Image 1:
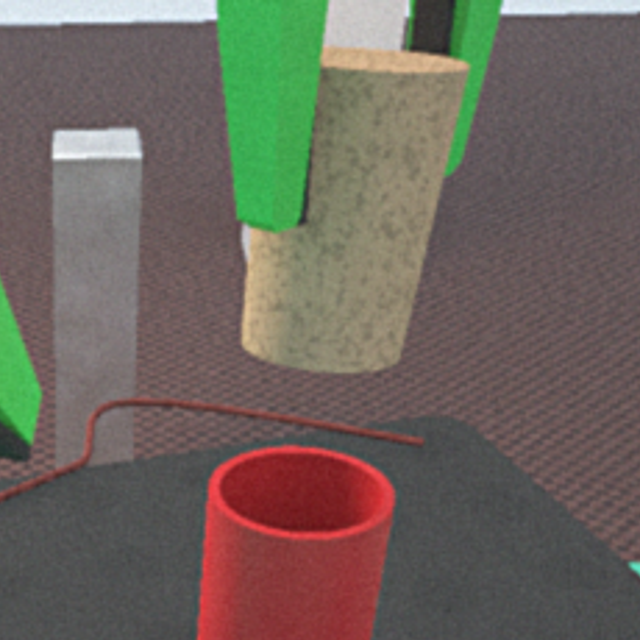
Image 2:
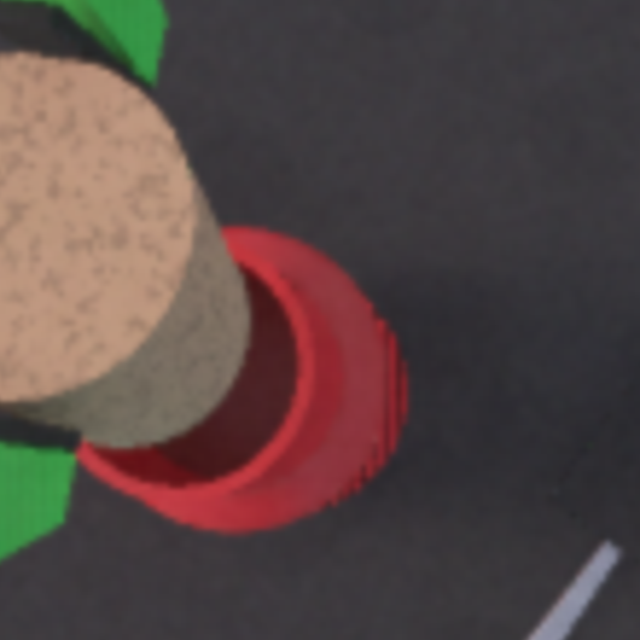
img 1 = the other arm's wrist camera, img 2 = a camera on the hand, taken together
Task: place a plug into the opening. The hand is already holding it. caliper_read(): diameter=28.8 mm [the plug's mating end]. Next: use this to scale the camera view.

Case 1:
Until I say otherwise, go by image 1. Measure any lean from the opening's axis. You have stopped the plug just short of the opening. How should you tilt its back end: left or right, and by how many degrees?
Left, 2°

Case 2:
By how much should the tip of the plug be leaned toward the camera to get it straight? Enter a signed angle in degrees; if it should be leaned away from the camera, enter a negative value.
-7°

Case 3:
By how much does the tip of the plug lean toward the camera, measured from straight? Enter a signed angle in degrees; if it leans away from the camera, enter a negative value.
7°

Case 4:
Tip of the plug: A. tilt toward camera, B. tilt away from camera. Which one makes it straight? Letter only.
B

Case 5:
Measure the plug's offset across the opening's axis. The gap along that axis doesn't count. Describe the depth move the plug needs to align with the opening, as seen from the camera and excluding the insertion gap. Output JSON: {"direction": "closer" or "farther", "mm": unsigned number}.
{"direction": "closer", "mm": 4}
